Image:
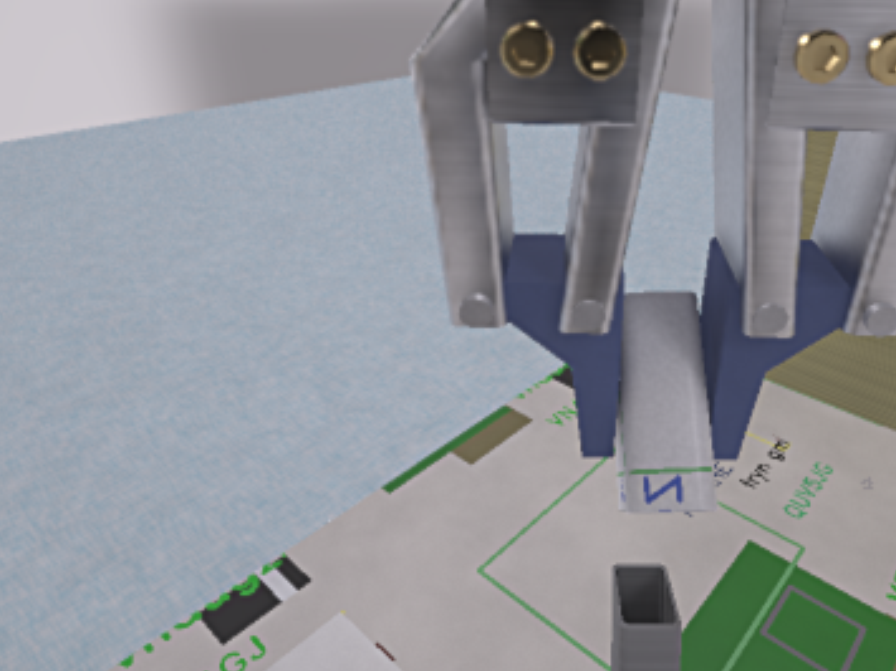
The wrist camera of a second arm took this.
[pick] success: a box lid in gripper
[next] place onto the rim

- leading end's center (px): (665,510)
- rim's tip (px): (644,593)
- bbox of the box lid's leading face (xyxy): [619, 508, 718, 514]
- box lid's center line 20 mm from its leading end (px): (655,382)
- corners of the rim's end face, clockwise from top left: (611,563), (665,563), (683,628), (619,628)
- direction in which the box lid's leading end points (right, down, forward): [0.04, 0.95, -0.31]
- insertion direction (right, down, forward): [0.00, 0.99, 0.12]
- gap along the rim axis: 14 mm
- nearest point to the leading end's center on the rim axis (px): (645,511)
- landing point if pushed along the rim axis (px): (663,593)
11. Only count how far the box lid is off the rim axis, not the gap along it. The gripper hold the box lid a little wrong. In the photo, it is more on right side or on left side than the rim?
Right side
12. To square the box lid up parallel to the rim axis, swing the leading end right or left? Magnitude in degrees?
5 degrees left
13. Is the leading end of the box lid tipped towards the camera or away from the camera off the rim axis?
towards
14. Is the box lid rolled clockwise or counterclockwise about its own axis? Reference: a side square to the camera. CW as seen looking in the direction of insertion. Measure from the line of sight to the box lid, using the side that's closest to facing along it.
counterclockwise
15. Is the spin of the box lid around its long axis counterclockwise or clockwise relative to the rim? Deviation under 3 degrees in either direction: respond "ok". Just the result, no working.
ok
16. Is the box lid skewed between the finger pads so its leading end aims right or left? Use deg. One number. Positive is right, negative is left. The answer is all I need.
3
